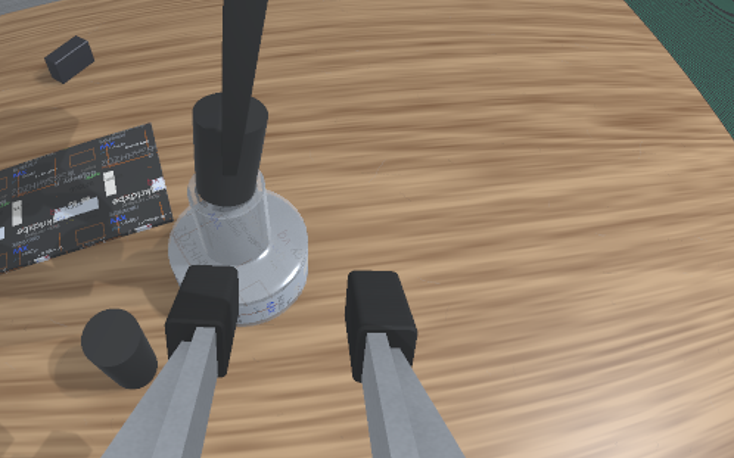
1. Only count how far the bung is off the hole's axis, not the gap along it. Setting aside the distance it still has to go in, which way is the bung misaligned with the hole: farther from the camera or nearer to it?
Nearer
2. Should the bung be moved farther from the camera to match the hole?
Yes
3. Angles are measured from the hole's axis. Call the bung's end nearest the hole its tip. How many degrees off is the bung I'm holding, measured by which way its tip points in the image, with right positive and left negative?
-11°
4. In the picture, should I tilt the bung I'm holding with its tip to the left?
No
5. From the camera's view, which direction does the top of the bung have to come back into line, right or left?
Left
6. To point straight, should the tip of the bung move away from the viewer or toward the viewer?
away
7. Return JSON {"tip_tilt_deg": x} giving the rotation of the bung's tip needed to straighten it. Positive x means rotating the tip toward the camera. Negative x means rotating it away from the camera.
{"tip_tilt_deg": -7}
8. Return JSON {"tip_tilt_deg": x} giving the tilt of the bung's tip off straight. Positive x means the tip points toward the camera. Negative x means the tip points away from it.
{"tip_tilt_deg": 7}
